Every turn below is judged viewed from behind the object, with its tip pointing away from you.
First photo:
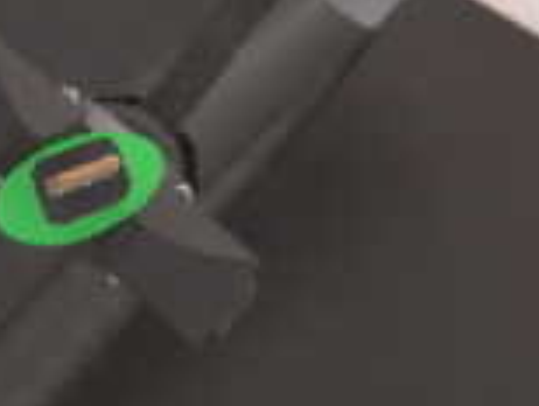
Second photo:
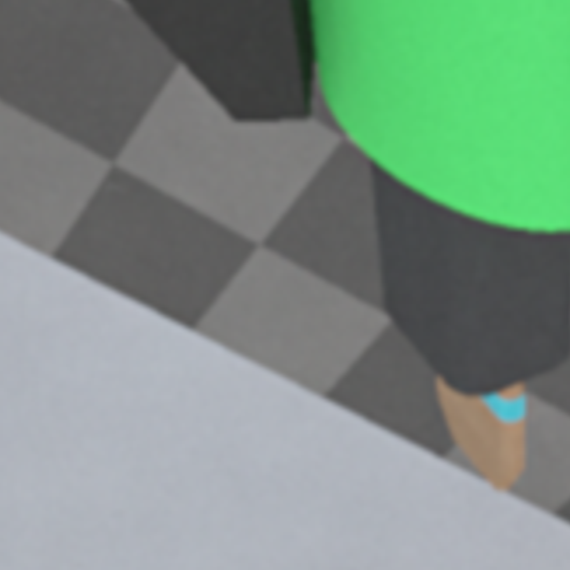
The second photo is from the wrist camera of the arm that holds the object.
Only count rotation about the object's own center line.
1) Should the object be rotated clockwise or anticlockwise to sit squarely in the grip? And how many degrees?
clockwise, 29°
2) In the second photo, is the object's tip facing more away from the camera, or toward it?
away
